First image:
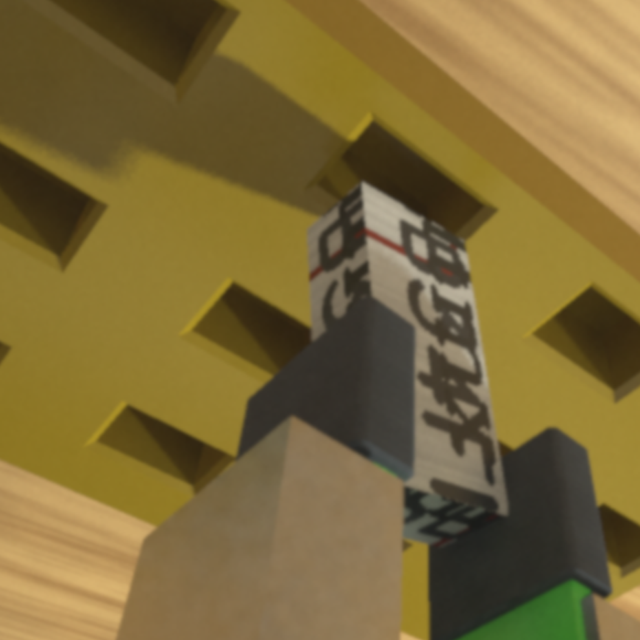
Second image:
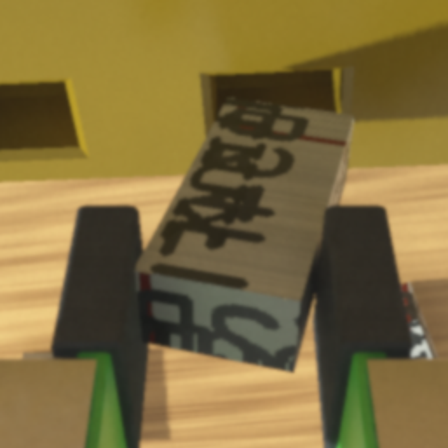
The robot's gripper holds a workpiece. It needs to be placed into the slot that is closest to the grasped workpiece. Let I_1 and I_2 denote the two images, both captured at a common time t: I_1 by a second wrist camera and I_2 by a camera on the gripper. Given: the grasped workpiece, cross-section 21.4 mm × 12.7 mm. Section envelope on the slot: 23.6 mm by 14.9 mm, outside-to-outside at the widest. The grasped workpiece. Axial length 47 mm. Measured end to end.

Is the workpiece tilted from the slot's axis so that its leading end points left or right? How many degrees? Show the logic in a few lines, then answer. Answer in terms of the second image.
Leading end at (288, 139)
30 mm back along its center line: (246, 244)
If it were straight, that would be at (297, 267)
The difference has a component of 49.4 px left
At about 6.91 px/mm, that's 49.4 / 6.91 = 7.1 mm
Its tail end leans asin(7.1 / 30) = 14° that way, so its leading end points right
Final answer: 14 degrees right
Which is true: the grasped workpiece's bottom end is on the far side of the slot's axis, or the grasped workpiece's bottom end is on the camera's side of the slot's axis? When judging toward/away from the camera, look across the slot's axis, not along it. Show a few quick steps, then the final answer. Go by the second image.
The second image: leading end at (288, 139), slot at (277, 111)
The first image: leading end at (387, 235), slot at (401, 200)
Let g be the gap along the axis, d the offset away from the second image's camera, and s the offset to the right in the second image
s ≈ 1.5 mm
In the second image it looks 4.8 mm out along the axis: 0.59 g + 0.81 d - 0.01 s = 4.8
In the first image it looks 5.4 mm out along the axis: 0.54 g - 0.69 d - 0.48 s = 5.4
Solving: g = 9.8 mm, d = -1.2 mm
Final answer: camera's side
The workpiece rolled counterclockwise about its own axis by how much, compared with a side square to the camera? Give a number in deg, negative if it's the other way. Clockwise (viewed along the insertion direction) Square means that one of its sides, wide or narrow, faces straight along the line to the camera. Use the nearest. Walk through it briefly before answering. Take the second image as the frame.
Across its leading end, its midline runs from (227, 130) to (350, 148)
Square to the camera, that would run from (229, 116) to (346, 162)
So it's rolled about 15° counterclockwise
Final answer: +15
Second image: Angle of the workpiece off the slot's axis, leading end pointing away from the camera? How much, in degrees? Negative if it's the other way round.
+8
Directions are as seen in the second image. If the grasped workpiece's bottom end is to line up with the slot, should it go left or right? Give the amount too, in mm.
1.5 mm left
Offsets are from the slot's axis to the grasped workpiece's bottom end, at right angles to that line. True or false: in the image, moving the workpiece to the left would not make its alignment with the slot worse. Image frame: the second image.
True
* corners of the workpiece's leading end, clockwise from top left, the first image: (306, 229), (361, 181), (464, 241), (409, 281)
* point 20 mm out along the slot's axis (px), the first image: (399, 275)
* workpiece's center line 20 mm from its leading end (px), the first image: (399, 343)
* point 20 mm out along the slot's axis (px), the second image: (281, 184)
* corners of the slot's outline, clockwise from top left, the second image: (209, 79), (344, 73), (341, 141), (214, 146)
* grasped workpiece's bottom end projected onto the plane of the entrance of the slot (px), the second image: (285, 105)
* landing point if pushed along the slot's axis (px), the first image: (389, 200)
